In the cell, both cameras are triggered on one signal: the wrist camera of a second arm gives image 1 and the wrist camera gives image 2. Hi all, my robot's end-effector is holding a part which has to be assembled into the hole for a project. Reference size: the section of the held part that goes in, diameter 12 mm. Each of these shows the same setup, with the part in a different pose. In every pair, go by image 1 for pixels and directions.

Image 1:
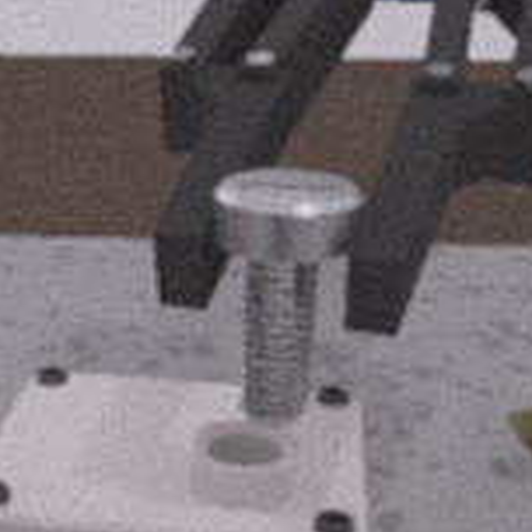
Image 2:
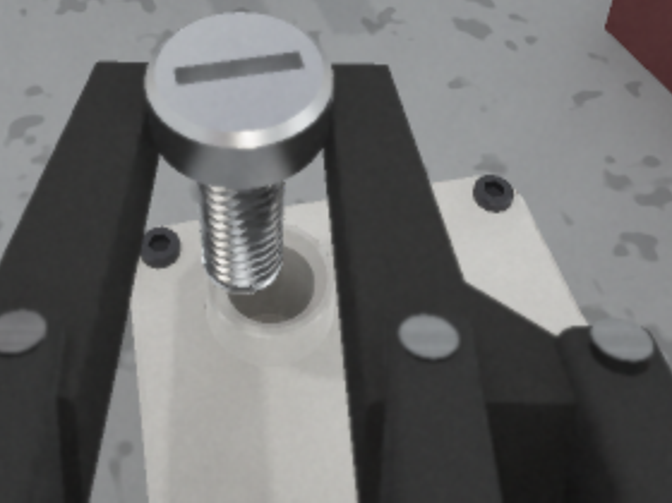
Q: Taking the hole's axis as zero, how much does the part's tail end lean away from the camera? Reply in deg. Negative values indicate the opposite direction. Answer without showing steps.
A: 0
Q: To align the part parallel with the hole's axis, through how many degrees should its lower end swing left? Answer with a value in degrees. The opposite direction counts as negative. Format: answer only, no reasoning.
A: 0
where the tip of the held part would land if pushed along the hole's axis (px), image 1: (270, 443)
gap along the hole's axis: 0.0060 m

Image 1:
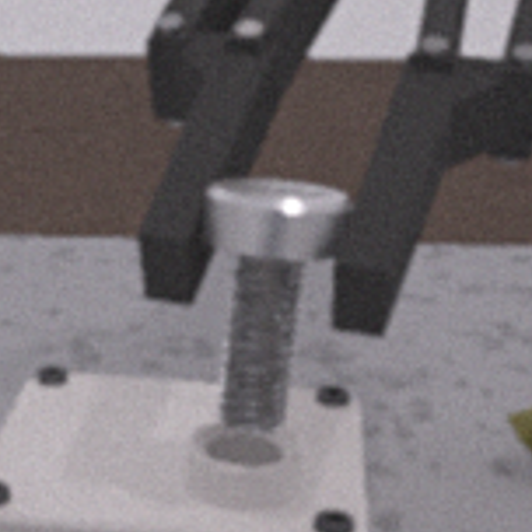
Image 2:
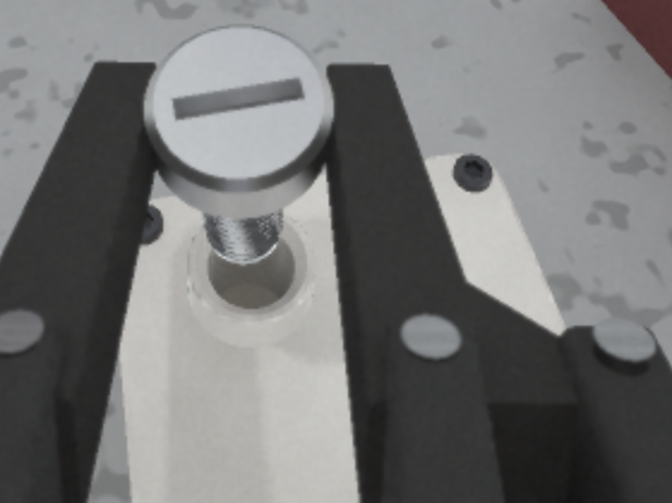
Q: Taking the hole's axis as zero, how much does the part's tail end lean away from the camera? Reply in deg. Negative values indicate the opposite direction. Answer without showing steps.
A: +7
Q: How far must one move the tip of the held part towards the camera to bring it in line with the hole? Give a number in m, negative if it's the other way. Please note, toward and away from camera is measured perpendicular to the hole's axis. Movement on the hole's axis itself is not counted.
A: -0.0028
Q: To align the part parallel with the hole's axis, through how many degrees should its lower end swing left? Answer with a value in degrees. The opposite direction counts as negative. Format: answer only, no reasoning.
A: -3
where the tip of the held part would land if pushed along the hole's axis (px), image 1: (248, 450)
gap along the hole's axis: 0.0053 m

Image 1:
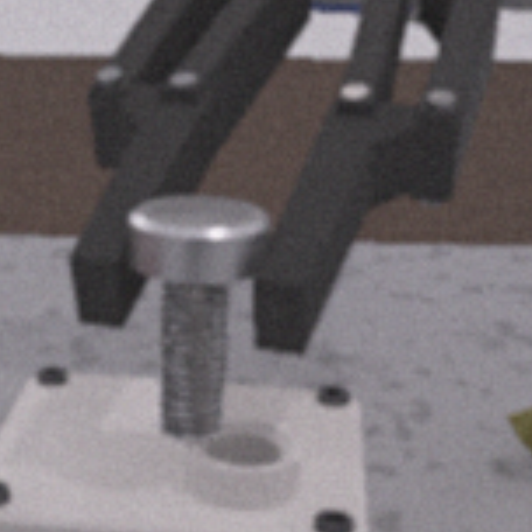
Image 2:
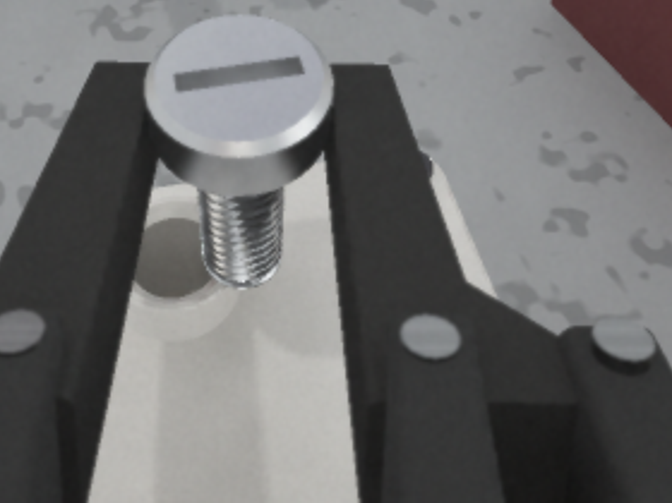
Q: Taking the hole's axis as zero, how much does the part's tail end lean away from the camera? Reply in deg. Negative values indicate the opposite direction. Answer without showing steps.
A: +2
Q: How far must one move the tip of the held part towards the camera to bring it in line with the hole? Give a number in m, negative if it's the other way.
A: +0.0034
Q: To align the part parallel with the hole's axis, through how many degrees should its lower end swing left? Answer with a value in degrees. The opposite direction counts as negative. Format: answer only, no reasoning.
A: 0
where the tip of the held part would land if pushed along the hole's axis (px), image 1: (189, 431)
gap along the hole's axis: 0.0003 m

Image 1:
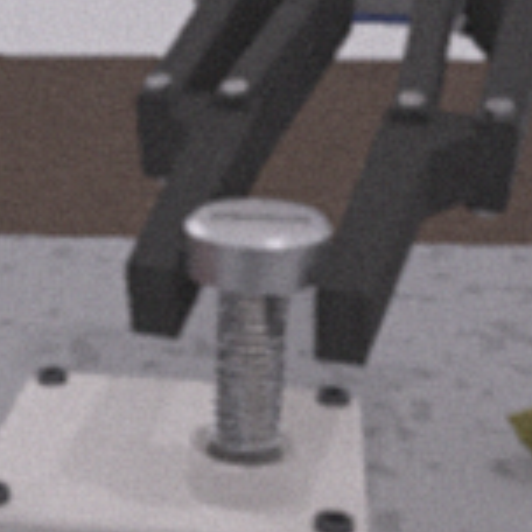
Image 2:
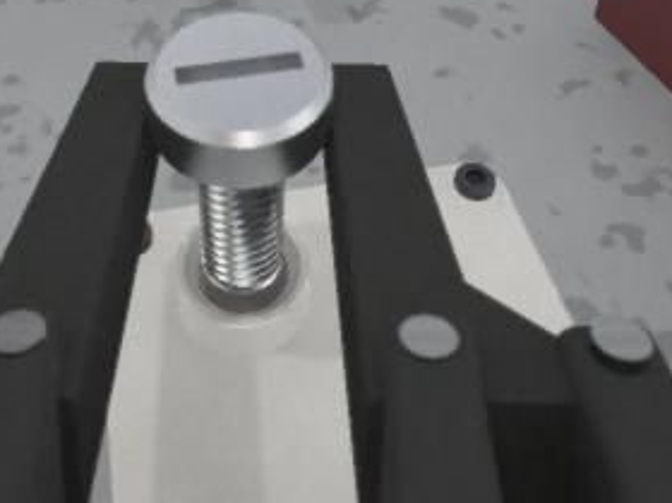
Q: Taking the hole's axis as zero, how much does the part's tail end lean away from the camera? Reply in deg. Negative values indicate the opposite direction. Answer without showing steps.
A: 0
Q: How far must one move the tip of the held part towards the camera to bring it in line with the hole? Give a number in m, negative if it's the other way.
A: 0.0000
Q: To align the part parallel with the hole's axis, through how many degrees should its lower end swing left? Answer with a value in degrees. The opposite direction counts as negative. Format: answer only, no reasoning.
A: 0
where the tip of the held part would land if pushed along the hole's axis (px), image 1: (244, 443)
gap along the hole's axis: 0.0009 m

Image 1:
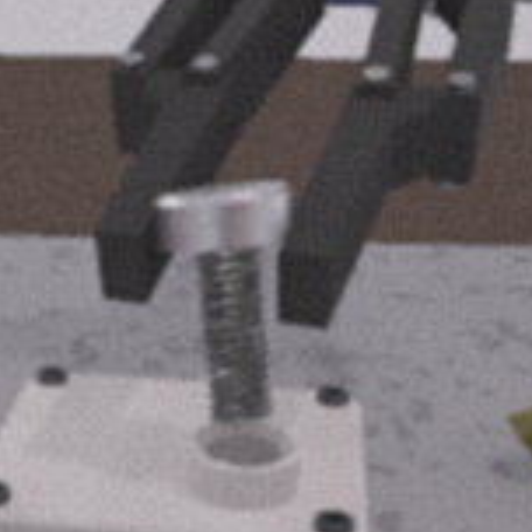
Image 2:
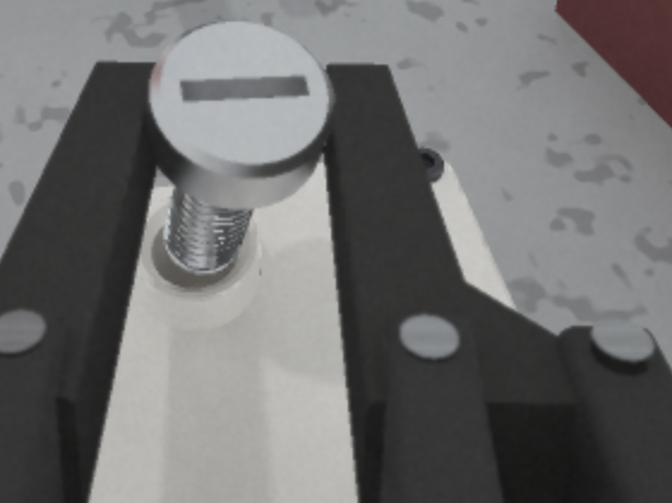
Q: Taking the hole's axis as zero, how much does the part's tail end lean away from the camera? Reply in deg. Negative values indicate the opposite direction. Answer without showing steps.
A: +11
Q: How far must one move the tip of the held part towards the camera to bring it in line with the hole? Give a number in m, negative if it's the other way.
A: +0.0022
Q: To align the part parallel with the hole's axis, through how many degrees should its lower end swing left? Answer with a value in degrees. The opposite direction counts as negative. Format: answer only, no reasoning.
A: +8
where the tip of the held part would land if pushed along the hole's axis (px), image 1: (239, 437)
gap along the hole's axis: 0.0037 m
